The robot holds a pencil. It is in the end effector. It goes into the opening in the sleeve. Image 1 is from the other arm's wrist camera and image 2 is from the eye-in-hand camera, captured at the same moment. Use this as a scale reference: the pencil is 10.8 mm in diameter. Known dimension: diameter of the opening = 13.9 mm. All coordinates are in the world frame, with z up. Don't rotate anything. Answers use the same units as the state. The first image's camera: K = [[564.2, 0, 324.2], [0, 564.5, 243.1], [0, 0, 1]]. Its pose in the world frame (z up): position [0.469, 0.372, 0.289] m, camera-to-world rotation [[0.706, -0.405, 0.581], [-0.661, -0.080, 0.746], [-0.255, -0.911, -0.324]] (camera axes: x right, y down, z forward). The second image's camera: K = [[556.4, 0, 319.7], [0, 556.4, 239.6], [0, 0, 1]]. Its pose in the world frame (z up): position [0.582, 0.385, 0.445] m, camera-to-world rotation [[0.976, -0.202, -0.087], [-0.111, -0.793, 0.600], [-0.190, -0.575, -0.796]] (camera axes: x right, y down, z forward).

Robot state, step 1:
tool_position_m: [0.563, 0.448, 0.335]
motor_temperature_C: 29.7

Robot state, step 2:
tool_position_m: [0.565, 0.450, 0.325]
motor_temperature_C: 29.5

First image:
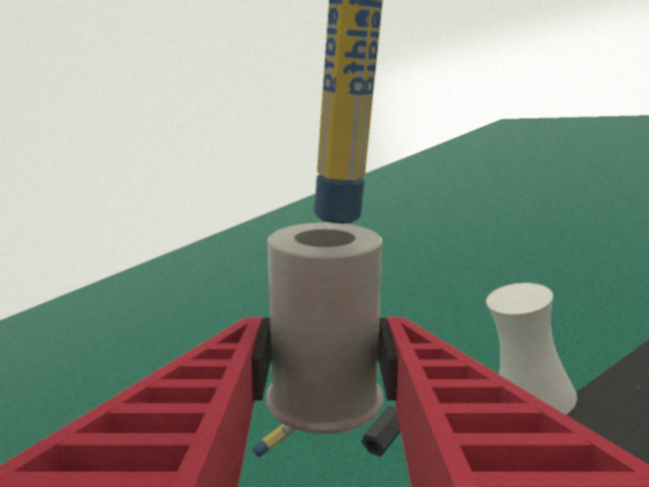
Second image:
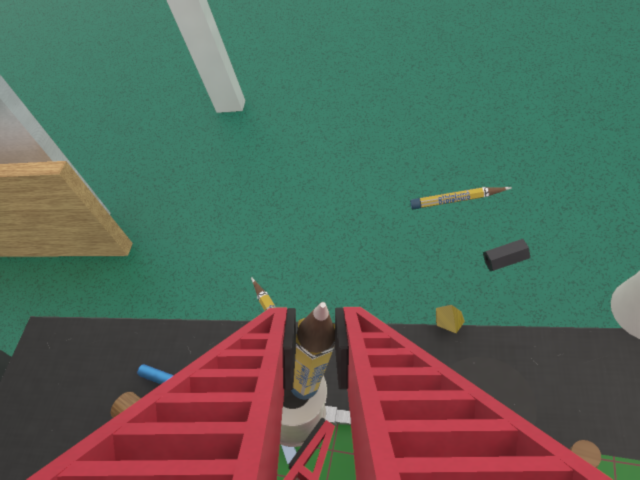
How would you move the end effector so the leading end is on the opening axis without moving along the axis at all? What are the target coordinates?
[0.561, 0.449, 0.326]
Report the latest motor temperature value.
29.5 C
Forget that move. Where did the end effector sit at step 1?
[0.563, 0.448, 0.335]
